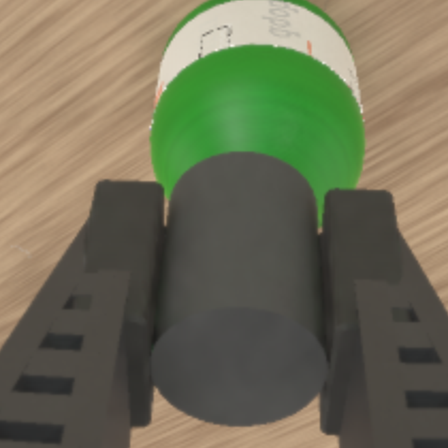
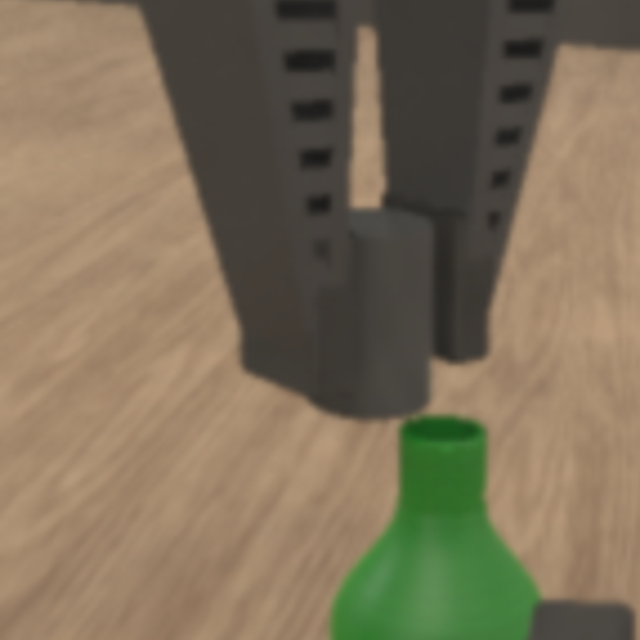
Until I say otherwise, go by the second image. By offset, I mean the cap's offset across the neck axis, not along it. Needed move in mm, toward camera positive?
9 mm
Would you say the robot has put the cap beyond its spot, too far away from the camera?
Yes
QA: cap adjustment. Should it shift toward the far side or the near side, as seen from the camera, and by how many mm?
Near side, 9 mm
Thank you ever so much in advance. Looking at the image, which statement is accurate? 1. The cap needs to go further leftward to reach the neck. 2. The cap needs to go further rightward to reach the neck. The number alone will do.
2
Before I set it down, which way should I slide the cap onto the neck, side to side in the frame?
Right
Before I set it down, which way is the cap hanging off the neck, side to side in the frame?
Left
